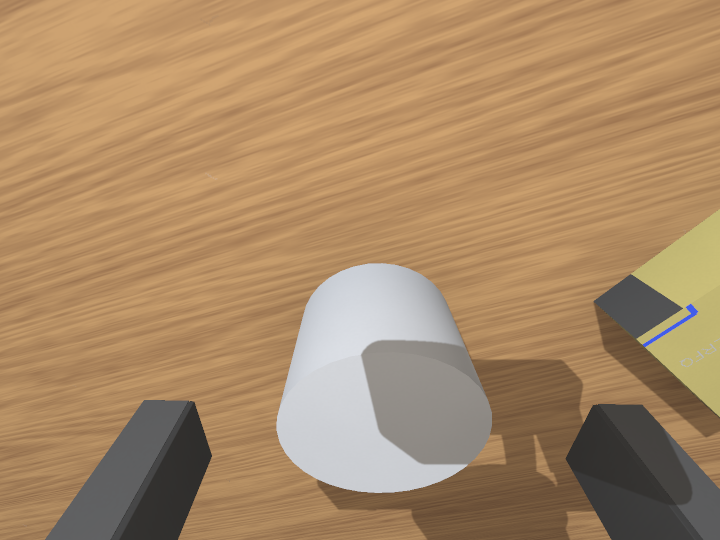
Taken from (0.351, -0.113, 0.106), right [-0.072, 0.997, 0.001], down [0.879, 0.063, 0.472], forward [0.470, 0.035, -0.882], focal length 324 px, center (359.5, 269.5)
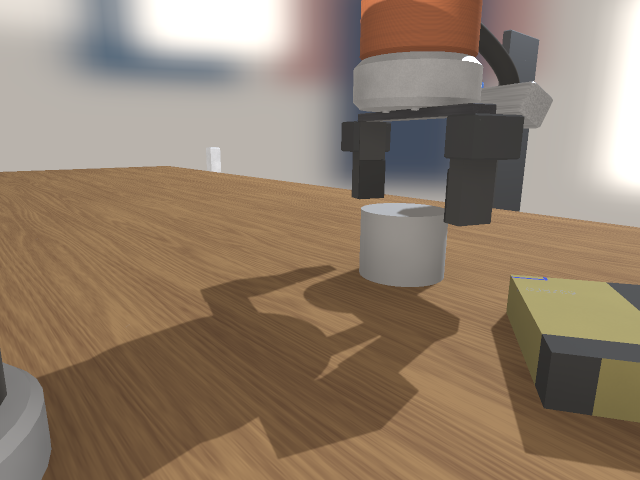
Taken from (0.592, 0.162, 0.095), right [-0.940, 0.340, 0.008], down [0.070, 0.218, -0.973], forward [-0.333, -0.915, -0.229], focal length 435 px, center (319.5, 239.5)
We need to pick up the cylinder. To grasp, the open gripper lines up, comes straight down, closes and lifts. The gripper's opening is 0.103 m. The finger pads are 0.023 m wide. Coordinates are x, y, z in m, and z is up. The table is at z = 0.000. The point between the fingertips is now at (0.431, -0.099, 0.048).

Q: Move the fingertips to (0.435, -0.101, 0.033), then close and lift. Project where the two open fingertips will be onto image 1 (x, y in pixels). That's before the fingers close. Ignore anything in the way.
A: (217, 396) and (538, 399)

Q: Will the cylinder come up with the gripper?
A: Yes

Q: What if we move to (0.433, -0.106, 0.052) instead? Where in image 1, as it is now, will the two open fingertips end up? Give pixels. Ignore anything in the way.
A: (170, 447) and (558, 450)

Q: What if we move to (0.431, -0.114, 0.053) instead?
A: (135, 447) and (533, 450)

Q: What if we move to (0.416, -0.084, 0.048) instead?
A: (254, 394) and (656, 397)
